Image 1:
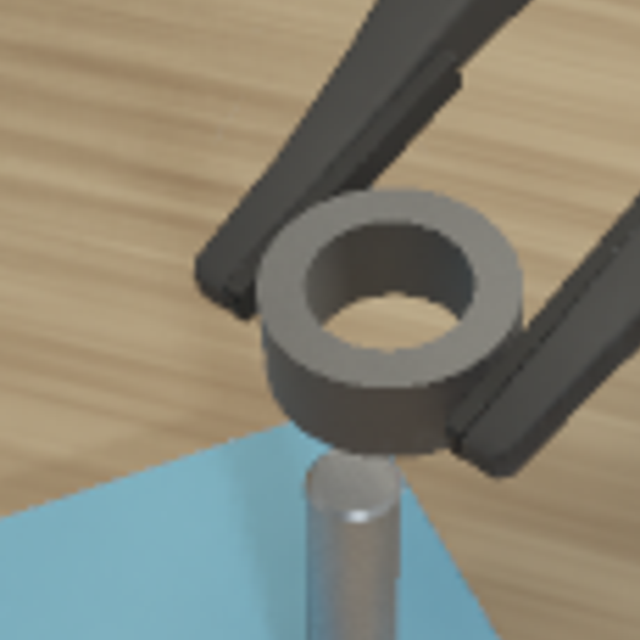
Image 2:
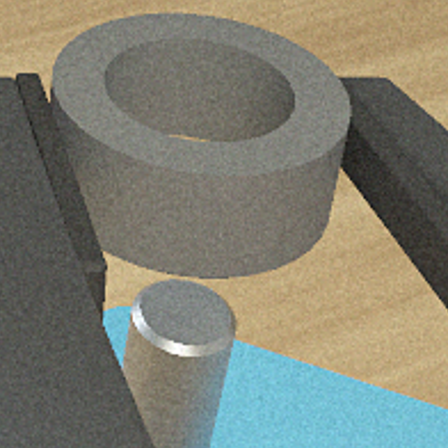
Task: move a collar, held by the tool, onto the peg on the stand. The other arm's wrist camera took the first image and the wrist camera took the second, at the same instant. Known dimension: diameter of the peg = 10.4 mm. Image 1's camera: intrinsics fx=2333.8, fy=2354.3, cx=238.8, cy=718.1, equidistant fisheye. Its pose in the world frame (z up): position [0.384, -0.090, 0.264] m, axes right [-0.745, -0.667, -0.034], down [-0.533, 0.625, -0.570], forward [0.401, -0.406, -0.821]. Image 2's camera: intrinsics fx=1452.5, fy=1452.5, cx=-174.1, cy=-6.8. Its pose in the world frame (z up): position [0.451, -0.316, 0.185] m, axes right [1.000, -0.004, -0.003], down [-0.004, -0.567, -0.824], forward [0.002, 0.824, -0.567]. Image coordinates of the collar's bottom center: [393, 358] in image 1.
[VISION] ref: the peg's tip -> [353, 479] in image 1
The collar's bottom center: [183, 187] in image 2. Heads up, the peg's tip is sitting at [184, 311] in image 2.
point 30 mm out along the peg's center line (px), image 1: [354, 275]
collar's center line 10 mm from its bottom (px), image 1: [389, 291]
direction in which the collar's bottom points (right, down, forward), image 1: [0.08, 0.52, 0.85]
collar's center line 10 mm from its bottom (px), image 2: [197, 97]
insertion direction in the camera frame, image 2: [0.00, 0.82, 0.57]
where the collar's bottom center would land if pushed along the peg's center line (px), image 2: [157, 329]
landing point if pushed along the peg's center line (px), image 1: [390, 481]
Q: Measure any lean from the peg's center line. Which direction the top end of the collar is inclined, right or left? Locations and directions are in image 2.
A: It is inclined to the left.
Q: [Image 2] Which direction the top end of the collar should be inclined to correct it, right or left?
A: It should be inclined to the right.
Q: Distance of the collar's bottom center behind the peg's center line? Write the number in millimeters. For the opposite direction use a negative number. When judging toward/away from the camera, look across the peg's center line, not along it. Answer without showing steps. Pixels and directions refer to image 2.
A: -3
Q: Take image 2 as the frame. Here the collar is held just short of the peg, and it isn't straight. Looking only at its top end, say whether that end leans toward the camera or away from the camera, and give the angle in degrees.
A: Away from the camera, 4°
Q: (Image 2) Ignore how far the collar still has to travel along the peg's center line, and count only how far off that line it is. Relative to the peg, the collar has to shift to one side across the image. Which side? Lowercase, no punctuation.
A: right
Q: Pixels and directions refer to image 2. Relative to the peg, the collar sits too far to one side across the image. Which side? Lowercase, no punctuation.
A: left
